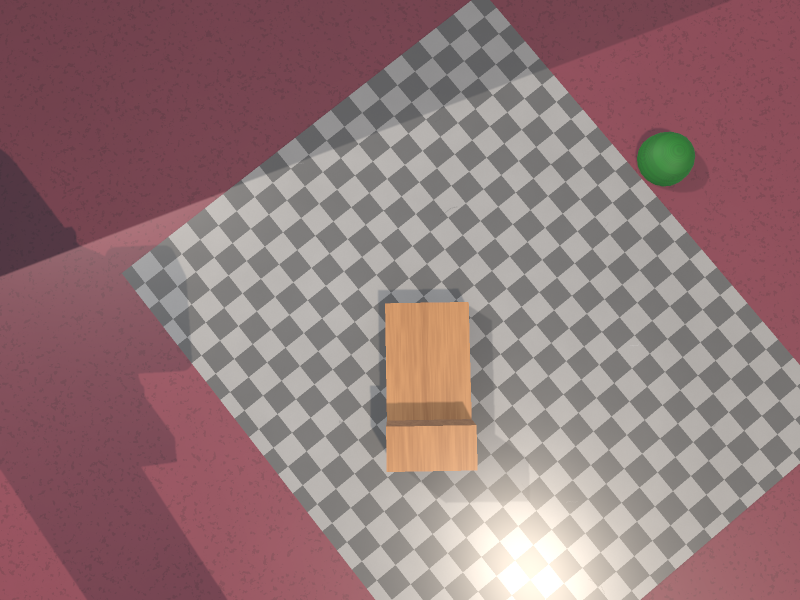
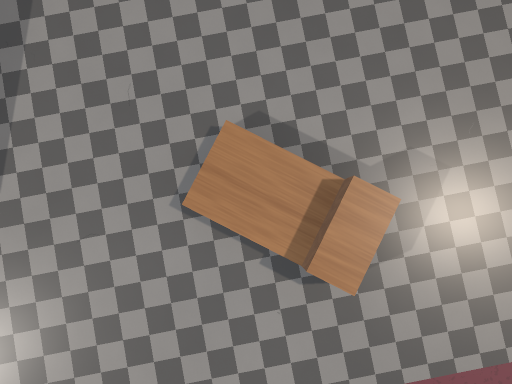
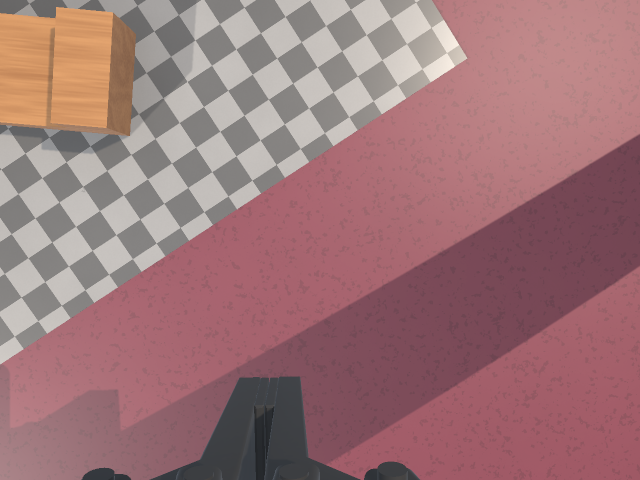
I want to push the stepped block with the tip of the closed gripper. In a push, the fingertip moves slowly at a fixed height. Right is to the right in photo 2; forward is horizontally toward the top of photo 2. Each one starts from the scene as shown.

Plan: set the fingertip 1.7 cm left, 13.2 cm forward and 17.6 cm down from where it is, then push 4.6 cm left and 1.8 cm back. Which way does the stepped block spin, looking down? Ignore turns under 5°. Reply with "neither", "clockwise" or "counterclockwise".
clockwise

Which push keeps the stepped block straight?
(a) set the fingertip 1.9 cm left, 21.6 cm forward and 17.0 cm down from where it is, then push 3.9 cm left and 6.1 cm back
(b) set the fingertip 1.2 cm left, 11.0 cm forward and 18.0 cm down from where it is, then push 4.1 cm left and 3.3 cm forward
(b)

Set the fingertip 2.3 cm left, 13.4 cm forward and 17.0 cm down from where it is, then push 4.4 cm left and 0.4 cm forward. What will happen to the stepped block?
It slides, and turns clockwise by about 10° (seen from above).

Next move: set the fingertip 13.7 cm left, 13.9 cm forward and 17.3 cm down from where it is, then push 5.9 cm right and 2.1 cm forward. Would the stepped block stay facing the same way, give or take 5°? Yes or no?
No

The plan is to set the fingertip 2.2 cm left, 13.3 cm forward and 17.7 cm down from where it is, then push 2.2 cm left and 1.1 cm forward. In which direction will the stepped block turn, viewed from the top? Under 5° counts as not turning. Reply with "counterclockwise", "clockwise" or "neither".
neither

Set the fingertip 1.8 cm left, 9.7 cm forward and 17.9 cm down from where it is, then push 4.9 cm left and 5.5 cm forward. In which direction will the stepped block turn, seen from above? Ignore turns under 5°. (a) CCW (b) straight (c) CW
b

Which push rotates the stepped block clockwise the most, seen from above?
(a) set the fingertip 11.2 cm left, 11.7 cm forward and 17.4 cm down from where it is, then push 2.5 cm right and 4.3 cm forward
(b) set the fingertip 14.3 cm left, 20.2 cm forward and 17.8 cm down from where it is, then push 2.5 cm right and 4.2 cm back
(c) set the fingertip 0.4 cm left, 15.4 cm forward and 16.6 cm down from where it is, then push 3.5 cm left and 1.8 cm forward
(a)

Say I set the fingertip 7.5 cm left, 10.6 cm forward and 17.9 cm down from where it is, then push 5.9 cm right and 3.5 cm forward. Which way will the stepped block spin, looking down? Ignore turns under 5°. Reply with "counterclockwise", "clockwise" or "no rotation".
counterclockwise

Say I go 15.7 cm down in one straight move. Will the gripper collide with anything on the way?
No

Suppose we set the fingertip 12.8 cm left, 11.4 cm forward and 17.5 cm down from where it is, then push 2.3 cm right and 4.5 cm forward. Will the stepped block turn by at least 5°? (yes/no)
yes

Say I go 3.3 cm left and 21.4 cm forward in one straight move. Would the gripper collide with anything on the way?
No
